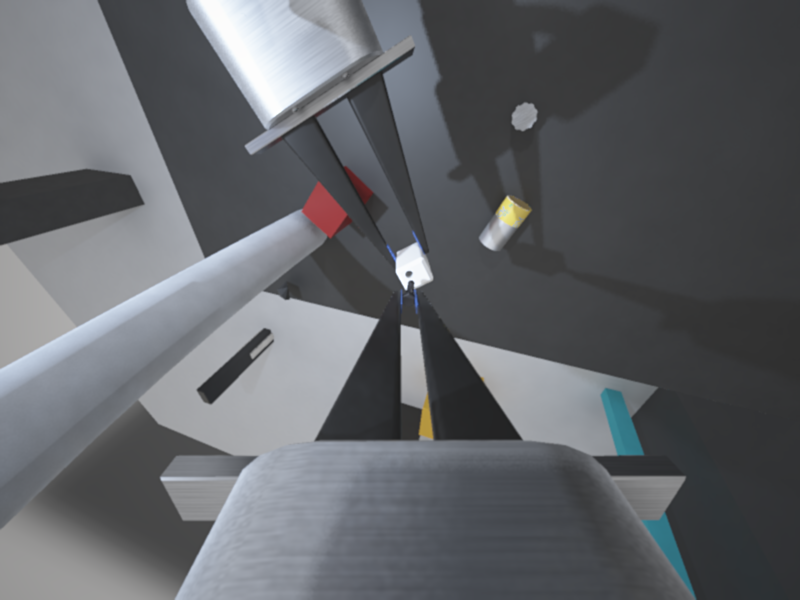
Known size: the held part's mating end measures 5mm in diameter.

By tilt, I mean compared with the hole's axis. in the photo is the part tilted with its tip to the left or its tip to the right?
right

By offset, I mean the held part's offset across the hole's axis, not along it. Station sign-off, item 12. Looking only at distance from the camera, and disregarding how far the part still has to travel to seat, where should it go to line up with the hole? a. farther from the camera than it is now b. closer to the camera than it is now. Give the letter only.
b

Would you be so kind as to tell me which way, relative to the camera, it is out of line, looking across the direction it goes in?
Away from the camera

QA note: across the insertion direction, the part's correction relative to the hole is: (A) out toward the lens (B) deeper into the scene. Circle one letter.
A
